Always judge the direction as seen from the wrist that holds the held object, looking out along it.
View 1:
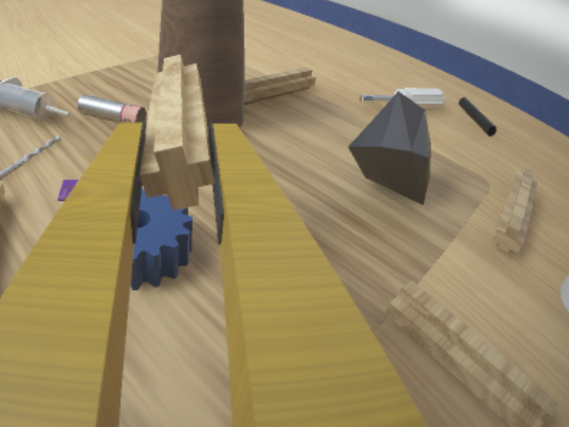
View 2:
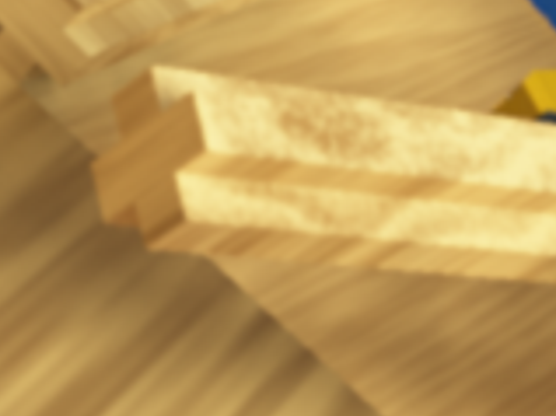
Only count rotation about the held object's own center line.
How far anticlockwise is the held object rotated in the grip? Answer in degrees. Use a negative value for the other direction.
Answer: 14.8
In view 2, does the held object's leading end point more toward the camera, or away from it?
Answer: toward
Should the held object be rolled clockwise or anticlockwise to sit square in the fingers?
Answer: clockwise
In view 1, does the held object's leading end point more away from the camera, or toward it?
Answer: away
